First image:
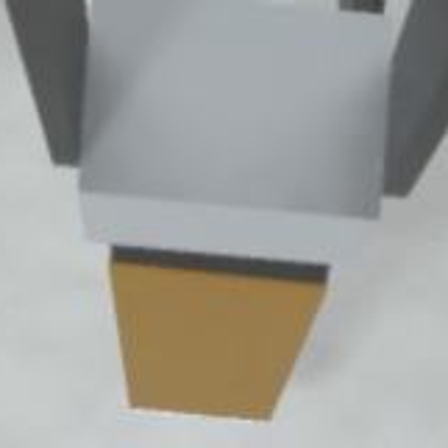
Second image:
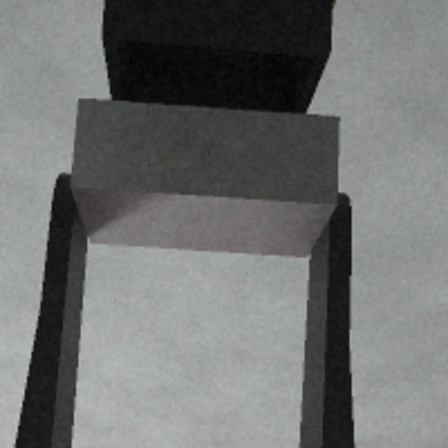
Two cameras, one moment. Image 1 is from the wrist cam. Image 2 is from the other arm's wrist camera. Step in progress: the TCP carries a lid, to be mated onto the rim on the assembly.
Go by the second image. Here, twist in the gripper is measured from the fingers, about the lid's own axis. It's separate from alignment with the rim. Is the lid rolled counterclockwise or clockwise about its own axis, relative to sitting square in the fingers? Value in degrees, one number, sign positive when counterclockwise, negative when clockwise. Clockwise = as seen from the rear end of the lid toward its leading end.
0
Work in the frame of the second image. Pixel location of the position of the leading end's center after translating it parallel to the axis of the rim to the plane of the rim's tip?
(209, 87)
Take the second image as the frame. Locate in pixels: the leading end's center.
(206, 145)
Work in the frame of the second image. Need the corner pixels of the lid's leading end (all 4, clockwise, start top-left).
(78, 96), (340, 115), (309, 183), (96, 169)
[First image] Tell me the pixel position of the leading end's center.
(229, 162)
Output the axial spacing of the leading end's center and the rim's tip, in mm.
10.5 mm
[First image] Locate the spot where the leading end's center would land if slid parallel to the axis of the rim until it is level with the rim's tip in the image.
(225, 196)
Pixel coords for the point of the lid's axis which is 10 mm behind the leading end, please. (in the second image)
(202, 200)
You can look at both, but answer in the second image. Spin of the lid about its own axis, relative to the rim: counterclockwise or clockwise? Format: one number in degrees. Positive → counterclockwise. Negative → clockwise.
1
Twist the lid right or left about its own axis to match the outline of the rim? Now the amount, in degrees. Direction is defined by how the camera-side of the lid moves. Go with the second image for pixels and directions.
Right, 1°
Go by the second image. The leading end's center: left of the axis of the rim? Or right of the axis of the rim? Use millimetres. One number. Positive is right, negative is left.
-0.3
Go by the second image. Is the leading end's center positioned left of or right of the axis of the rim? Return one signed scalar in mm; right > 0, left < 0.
-0.3
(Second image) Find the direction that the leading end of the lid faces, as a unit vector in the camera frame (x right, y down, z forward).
[0.06, -0.98, 0.16]
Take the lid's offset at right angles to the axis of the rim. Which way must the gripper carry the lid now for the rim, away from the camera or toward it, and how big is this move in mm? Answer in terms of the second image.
Toward the camera, 2.9 mm.
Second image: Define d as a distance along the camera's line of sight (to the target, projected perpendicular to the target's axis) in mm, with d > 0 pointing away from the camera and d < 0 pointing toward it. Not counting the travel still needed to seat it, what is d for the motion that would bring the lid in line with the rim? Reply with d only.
-2.9
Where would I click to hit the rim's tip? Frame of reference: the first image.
(228, 178)
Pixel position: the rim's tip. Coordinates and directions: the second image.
(212, 79)
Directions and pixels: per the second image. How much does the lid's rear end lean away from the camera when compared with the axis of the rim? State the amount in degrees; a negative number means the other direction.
-2
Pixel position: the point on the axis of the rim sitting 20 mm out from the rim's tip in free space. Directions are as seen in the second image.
(205, 192)
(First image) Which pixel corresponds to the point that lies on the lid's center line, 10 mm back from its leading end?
(234, 123)
